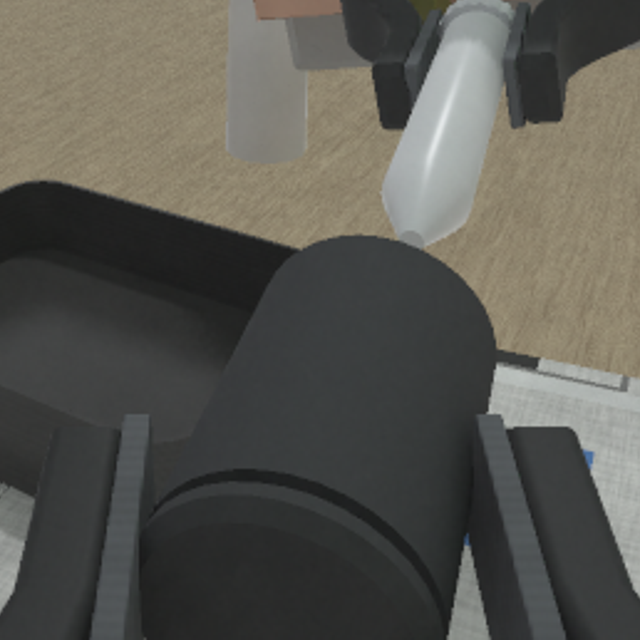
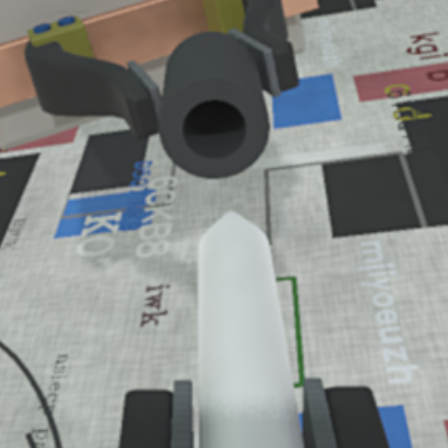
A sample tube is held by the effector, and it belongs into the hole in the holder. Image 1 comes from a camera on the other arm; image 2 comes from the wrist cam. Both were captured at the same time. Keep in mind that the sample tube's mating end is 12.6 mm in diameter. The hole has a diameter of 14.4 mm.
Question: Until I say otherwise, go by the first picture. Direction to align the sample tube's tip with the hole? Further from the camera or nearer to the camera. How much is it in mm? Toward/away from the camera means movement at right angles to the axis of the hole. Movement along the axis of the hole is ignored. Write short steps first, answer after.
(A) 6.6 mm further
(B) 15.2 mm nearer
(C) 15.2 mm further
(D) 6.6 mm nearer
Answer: The first picture: leading end at (411, 241), hole at (376, 336)
The second picture: leading end at (231, 219), hole at (214, 129)
Let g be the gap along the axis, d the offset away from the first picture's camera, and s the offset to the right in the first picture
s ≈ 0.3 mm
In the first picture it looks 13.0 mm out along the axis: 0.62 g - 0.78 d = 13.0
In the second picture it looks 17.1 mm out along the axis: 0.39 g + 0.85 d + 0.35 s = 17.1
Solving: g = 29.2 mm, d = 6.6 mm
Answer: D

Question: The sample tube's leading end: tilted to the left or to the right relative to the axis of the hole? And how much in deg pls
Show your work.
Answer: Leading end at (411, 241)
50 mm back along its center line: (463, 85)
If it were straight, that would be at (463, 85)
The difference has a component of 0.0 px to the left
At about 6.01 px/mm, that's 0.0 / 6.01 = 0.0 mm
Its rear end leans asin(0.0 / 50) = 0° that way
Answer: 0°
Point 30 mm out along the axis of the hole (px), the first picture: (424, 196)
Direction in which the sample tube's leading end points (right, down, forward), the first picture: [-0.30, 0.37, -0.88]
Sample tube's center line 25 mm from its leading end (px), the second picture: (238, 298)
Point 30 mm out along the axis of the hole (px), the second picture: (218, 192)
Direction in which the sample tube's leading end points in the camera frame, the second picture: [0.01, -0.35, 0.94]
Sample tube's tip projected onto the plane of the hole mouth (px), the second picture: (225, 154)
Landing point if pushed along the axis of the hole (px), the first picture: (363, 383)

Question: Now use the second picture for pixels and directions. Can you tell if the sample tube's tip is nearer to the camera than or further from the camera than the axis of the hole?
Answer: Further

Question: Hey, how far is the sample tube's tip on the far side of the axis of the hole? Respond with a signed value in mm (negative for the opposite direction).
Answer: +6.2

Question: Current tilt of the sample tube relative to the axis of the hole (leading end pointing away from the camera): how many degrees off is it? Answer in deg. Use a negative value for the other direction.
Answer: 0
